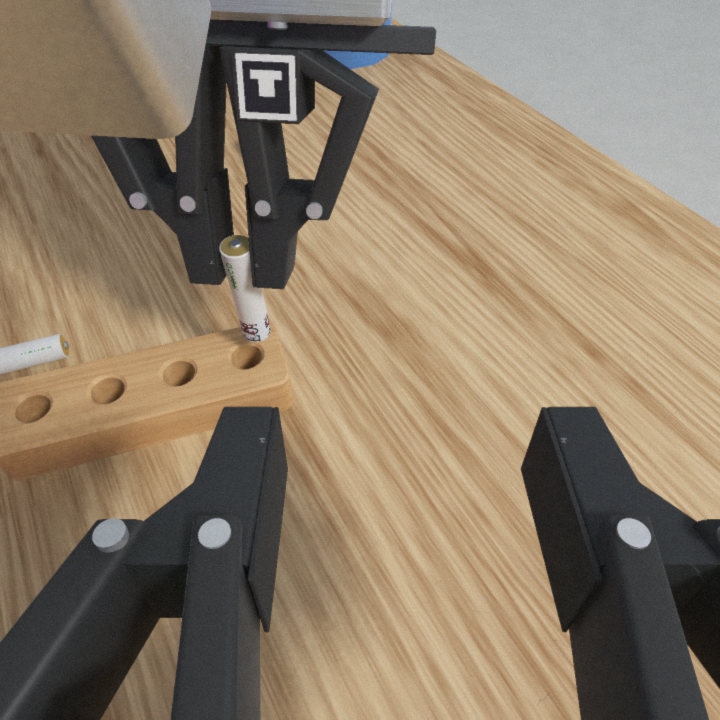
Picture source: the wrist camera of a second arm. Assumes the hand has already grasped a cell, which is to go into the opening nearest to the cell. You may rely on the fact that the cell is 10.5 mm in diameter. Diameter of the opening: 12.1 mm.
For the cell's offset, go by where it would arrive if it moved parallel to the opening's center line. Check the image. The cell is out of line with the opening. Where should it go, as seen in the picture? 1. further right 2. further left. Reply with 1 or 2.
2

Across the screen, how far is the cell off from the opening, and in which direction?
6.0 mm to the right

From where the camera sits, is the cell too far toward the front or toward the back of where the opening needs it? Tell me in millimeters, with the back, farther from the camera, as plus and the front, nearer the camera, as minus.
+2.5 mm

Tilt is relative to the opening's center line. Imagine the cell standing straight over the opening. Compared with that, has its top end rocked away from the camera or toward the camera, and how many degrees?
Toward the camera, 3 degrees.

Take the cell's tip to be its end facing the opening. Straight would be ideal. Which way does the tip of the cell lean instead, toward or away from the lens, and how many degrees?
Away from the lens, 3°

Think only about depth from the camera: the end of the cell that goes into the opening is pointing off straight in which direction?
Away from the camera
